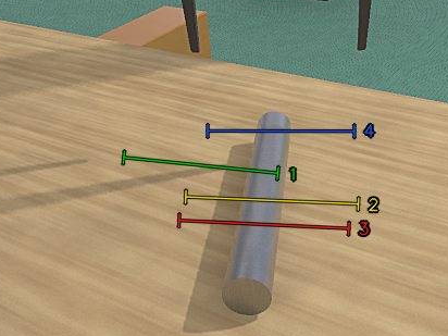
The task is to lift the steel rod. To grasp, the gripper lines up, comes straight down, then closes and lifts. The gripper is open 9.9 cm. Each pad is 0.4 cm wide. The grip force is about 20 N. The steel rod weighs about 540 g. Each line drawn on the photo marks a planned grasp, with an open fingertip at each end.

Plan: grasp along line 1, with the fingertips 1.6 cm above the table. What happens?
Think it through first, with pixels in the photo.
Open fingertips: [123, 157] and [277, 173]
Way in: a finger hits the steel rod at [277, 169].
Answer: A finger hits the steel rod on the way in.
